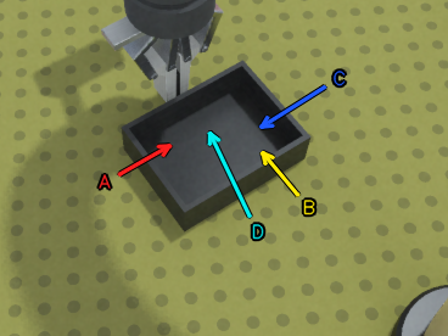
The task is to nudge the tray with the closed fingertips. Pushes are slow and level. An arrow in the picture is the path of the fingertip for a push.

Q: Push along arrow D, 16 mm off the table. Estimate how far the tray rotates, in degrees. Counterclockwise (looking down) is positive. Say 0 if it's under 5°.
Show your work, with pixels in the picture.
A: The push goes from (249, 216) to (210, 133).
In the picture, it goes mostly up.
The center of mass is at (214, 146).
The push's line passes through the center of mass.
Pushing up, through the center of mass, slides it with almost no turn.
Answer: 0
